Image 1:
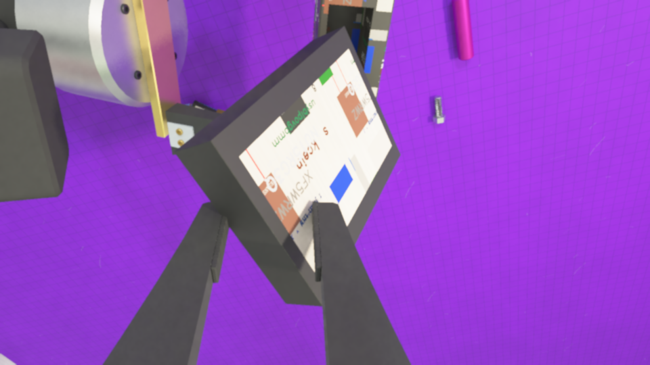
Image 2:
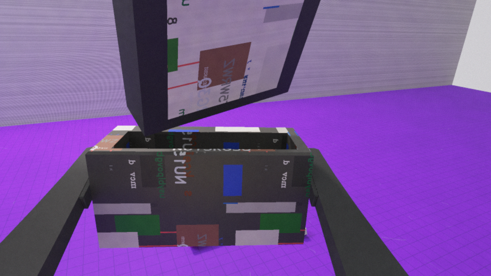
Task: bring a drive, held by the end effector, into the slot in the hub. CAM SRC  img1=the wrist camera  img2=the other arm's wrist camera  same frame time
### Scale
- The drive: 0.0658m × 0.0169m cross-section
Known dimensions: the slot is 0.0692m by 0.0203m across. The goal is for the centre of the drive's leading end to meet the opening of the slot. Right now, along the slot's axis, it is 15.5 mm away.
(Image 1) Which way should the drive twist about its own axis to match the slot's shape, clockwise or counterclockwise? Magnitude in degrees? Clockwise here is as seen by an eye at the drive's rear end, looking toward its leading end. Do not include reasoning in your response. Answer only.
Clockwise, 33°
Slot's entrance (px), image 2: (208, 139)
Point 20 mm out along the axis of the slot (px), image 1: (346, 97)
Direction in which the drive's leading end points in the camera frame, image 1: [0.41, -0.60, 0.69]
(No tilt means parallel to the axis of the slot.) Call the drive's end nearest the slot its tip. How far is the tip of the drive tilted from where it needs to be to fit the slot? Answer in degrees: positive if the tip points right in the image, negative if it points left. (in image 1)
+28°
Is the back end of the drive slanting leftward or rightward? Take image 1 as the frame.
It slants leftward.
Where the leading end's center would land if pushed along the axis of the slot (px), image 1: (355, 86)
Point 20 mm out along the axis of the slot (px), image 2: (208, 90)
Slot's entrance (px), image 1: (342, 80)
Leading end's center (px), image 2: (215, 98)
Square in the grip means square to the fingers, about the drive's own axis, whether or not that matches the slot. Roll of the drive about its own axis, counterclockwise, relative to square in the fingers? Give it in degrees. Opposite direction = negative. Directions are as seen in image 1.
33
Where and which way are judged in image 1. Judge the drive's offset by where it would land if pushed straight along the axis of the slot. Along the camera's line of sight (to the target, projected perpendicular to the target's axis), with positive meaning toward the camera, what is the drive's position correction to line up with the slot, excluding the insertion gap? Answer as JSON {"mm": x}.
{"mm": 5.0}
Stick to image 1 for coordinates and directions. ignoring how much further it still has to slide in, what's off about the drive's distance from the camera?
it's too far
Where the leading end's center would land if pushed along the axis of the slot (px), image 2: (215, 134)
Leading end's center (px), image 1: (359, 99)
